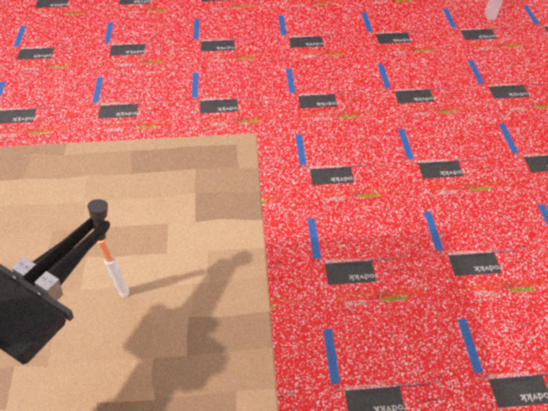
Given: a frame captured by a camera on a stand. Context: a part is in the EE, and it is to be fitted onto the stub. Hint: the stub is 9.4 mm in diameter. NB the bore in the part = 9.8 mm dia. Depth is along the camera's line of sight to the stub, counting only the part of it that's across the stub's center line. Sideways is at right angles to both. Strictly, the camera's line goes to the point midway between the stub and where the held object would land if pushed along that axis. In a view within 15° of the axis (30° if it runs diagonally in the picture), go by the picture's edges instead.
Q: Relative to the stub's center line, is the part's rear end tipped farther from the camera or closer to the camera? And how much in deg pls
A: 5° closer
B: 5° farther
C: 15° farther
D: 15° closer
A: B
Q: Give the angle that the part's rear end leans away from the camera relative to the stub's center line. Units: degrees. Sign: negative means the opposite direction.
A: +5
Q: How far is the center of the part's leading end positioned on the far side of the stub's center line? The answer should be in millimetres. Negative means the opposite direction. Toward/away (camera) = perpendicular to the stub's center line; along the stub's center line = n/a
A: -3.1
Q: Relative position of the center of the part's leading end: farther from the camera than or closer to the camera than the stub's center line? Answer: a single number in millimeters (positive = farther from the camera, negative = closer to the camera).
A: -3.1
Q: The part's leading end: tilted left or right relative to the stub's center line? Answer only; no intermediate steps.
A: Left
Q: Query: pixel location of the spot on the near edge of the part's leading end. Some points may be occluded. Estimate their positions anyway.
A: (102, 240)
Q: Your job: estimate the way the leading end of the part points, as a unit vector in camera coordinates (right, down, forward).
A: [-0.16, 0.74, 0.65]
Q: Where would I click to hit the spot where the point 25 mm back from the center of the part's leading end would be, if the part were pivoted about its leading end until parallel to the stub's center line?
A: (94, 225)
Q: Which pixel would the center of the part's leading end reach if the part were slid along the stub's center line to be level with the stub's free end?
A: (102, 241)
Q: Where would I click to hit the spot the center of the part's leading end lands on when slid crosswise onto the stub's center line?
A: (98, 235)
